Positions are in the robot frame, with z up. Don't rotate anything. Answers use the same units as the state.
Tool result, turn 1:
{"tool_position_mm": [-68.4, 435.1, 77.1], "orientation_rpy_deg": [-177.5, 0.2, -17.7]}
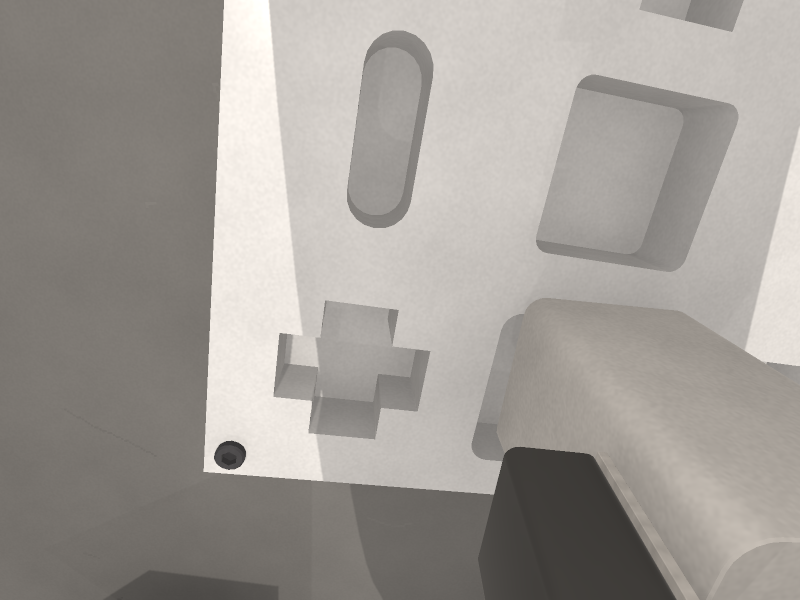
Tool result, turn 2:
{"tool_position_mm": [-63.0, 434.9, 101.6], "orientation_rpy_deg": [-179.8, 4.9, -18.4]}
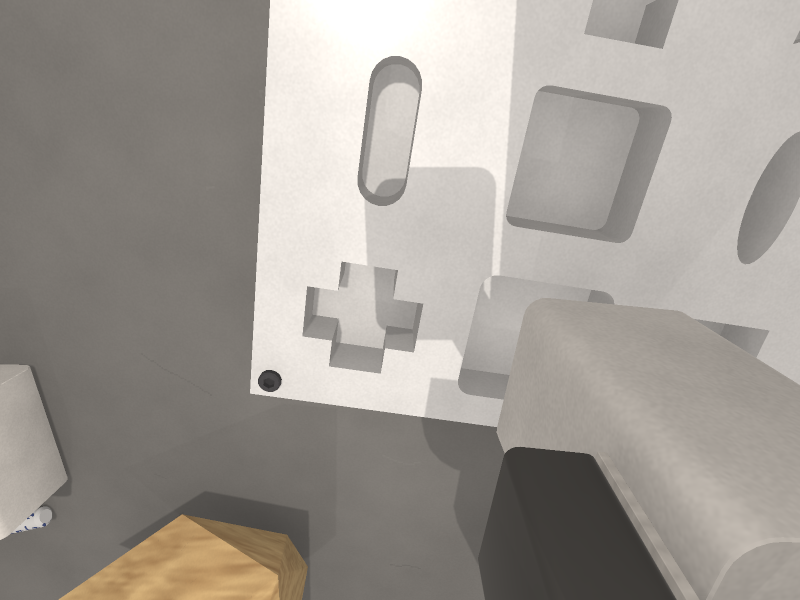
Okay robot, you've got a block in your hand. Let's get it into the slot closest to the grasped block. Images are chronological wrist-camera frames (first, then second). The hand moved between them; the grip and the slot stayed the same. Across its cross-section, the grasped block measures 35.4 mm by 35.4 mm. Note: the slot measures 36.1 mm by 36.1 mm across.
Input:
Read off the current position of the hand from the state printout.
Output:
[-63.0, 434.9, 101.6]
